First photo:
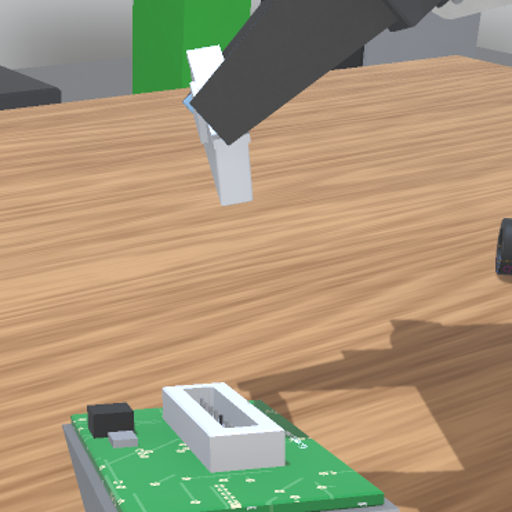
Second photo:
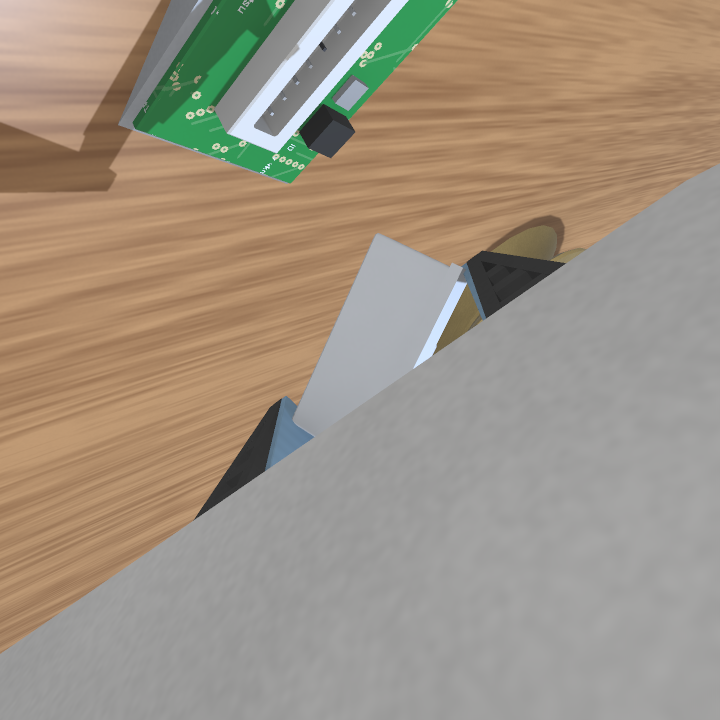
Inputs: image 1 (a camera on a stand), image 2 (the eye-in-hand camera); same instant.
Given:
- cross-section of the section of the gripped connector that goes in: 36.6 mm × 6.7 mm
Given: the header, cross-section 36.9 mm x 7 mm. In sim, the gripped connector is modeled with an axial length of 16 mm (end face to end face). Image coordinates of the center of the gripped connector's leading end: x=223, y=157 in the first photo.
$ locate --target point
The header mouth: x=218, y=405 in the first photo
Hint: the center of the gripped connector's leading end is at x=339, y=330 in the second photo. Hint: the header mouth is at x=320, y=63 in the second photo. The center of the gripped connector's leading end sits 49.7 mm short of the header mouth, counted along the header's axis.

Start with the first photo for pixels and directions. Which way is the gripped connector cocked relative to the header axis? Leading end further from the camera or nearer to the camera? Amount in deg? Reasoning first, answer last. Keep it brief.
If it were straight, the gripped connector would be seen about 89° from end-on
It's seen about 58° from end-on
Its rear end leans 89 - 58 = 31° nearer to the camera, so its leading end points further from the camera
=> 31° further
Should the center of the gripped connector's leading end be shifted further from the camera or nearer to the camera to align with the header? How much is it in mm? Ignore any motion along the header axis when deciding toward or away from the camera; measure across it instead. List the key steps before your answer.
The first photo: leading end at x=223, y=157, header at x=218, y=405
The second photo: leading end at x=339, y=330, header at x=320, y=63
Let g be the gap along the axis, d the offset away from the first photo's camera, and s the offset to the right in the first photo
s ≈ 2.1 mm
In the first photo it looks 53.3 mm out along the axis: 0.97 g + 0.23 d = 53.3
In the second photo it looks -21.6 mm across the axis (right is positive): -1.0 d - 0.07 s = -21.6
Solving: g = 49.9 mm, d = 21.5 mm
=> 21.5 mm nearer
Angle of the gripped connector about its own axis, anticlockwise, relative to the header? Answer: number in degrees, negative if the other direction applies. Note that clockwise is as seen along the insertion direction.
-7
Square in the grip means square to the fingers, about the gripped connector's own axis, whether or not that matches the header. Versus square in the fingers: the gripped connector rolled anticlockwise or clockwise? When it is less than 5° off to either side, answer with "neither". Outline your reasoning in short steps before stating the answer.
Across its leading end, its midline runs from x=207, y=160 to x=238, y=154
Square in the fingers, that would run from x=207, y=160 to x=238, y=155
So it's rolled about 2° anticlockwise
=> neither
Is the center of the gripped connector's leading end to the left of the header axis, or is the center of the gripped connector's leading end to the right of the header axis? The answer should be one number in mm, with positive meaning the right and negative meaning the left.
2.1
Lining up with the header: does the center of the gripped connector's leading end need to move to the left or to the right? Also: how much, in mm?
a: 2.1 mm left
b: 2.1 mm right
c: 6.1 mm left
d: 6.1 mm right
a
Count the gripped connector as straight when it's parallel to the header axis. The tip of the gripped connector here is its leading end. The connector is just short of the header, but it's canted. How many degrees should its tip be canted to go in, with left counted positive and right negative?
+4°
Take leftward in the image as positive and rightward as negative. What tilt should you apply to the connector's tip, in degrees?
4°
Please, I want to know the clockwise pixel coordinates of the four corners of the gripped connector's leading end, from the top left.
x=195, y=118, x=225, y=113, x=253, y=201, x=221, y=207
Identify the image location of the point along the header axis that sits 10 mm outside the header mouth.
x=217, y=358
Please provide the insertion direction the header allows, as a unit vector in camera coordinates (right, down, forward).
[0.03, 0.97, 0.24]
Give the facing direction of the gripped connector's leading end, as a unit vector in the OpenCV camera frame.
[0.13, 0.70, 0.70]
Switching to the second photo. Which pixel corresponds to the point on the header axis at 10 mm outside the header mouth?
x=343, y=99
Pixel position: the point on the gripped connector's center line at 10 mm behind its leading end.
x=386, y=357
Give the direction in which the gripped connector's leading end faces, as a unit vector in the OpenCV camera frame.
[-0.82, -0.47, 0.32]
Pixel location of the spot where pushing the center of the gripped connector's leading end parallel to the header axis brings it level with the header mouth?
x=232, y=127
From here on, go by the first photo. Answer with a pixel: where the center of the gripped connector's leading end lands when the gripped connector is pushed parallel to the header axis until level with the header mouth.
x=227, y=383
